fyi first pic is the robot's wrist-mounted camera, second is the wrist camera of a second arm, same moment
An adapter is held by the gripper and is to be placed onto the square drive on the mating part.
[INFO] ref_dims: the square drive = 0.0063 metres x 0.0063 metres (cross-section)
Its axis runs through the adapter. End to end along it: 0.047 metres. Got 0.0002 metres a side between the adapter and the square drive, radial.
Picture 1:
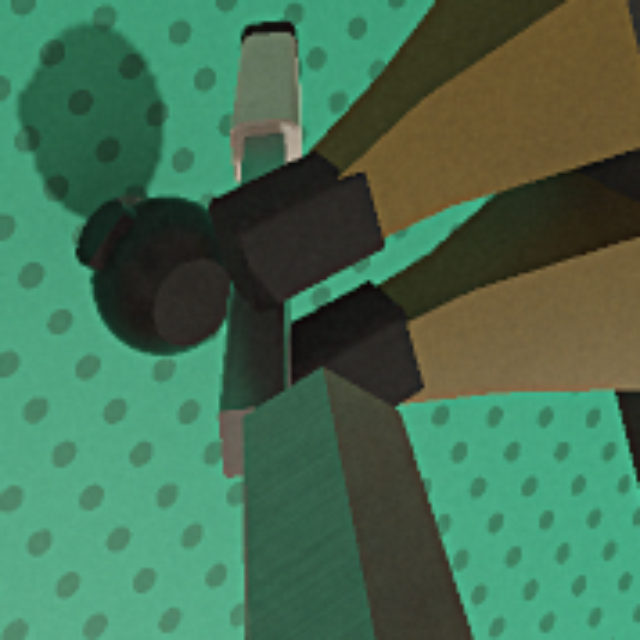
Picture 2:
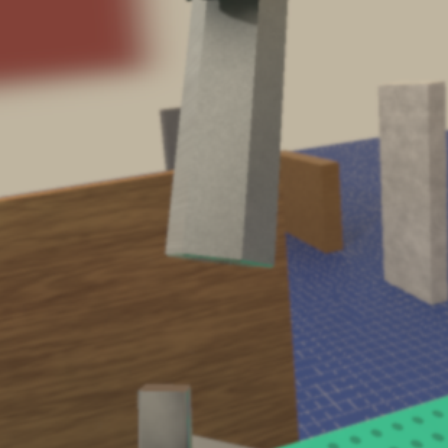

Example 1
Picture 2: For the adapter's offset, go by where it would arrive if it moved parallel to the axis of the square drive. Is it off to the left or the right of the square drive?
right
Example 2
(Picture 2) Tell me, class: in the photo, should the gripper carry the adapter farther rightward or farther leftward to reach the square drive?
It should carry it farther leftward.
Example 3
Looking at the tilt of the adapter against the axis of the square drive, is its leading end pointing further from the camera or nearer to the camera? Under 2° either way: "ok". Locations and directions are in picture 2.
Further
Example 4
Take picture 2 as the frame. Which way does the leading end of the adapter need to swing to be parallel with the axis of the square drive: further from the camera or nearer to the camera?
Nearer
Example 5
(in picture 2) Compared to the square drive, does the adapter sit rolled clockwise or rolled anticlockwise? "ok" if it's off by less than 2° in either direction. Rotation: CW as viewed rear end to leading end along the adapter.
Anticlockwise
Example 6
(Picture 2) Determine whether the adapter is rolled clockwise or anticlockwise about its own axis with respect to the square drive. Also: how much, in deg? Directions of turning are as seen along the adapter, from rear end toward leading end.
Anticlockwise, 24°
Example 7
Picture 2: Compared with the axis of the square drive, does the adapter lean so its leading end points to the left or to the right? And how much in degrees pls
Left, 8°
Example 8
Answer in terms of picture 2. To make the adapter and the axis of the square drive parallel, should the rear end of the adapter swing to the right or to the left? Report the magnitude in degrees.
Left, 8°
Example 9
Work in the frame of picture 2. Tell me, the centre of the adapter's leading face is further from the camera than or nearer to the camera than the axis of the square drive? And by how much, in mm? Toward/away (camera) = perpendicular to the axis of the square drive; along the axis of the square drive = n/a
Nearer, 7.0 mm
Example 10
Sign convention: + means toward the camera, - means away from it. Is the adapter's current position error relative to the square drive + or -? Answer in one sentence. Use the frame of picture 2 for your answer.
The error is +.
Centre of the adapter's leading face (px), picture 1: [321, 459]
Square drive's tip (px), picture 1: [255, 441]
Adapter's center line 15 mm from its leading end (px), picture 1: [340, 573]
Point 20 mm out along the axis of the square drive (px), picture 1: [248, 609]
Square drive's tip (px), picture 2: [165, 387]
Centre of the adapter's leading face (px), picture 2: [217, 261]
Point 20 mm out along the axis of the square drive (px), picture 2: [162, 238]
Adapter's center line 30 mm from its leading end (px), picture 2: [234, 51]
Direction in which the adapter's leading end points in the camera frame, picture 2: [-0.12, 0.96, -0.23]
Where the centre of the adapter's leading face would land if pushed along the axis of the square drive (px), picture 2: [225, 396]
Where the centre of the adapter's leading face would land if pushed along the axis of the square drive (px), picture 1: [316, 348]
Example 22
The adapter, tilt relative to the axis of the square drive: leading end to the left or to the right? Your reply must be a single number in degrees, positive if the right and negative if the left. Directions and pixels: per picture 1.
-3
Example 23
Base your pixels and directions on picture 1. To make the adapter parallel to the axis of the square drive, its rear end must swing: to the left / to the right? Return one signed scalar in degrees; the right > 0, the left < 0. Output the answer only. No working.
-3
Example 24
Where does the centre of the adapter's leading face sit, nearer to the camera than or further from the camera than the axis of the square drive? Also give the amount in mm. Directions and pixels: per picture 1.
Nearer, 8.7 mm
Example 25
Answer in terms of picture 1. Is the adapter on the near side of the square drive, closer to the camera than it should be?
Yes
